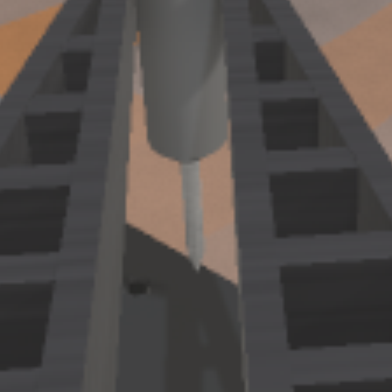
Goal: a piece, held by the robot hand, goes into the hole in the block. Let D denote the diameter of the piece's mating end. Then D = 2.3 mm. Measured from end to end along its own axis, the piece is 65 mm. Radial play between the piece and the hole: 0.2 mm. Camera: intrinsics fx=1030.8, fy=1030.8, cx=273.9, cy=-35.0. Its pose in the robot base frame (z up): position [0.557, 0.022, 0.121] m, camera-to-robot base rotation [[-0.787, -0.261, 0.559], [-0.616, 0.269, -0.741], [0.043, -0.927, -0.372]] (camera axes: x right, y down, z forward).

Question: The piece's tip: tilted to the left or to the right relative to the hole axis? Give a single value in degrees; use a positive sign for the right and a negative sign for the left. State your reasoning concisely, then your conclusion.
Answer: Tip at (197, 269)
30 mm back along its center line: (183, 77)
If it were straight, that would be at (200, 60)
The difference has a component of 17.5 px to the left
At about 8.68 px/mm, that's 17.5 / 8.68 = 2.0 mm
Its tail end leans asin(2.0 / 30) = 4° that way, so its tip points to the right
Answer: 4
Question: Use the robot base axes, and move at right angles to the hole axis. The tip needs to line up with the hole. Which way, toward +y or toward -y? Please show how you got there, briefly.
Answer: Move to the right ≈ -7.7 mm, along [-0.73, -0.69, 0.00]
Move further from the camera ≈ 1.8 mm, along [0.69, -0.73, 0.00]
y: -7.7 × -0.69 + 1.8 × -0.73 = 4.0 mm
Answer: +y
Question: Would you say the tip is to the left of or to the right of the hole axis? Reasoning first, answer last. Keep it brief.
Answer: Tip at (197, 269), hole at (137, 285)
Gap along the axis ≈ 3.7 mm
Pushed straight in, it lands at (196, 293)
Its miss has a component of 59.7 px to the right
Scale that way ≈ 7.75 px/mm
Offset = 59.7 / 7.75 = 7.7 mm
Answer: right
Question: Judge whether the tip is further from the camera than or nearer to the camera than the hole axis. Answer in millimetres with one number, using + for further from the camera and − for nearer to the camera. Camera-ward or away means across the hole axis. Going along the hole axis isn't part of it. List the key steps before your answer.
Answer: Tip at (197, 269), hole at (137, 285)
Gap along the axis ≈ 3.7 mm
Pushed straight in, it lands at (196, 293)
Its miss has a component of 9.4 px nearer to the camera
Scale that way ≈ 5.12 px/mm
Offset = 9.4 / 5.12 = 1.8 mm
Answer: -1.8
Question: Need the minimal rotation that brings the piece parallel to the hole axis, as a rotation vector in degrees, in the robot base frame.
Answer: [8, 2, 0]
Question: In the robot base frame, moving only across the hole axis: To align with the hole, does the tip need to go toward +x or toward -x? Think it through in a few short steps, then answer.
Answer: Move to the right ≈ -7.7 mm, along [-0.73, -0.69, 0.00]
Move further from the camera ≈ 1.8 mm, along [0.69, -0.73, 0.00]
x: -7.7 × -0.73 + 1.8 × 0.69 = 6.9 mm
Answer: +x
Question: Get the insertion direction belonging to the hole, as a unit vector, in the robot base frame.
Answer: [0.00, 0.00, -1.00]
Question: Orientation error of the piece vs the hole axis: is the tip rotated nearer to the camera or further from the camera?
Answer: further
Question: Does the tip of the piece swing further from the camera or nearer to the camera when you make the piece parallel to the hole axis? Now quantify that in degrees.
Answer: nearer, 7 deg
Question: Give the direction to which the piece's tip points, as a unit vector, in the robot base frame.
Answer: [0.03, -0.13, -0.99]
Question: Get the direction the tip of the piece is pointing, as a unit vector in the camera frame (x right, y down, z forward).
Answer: [0.01, 0.87, 0.49]
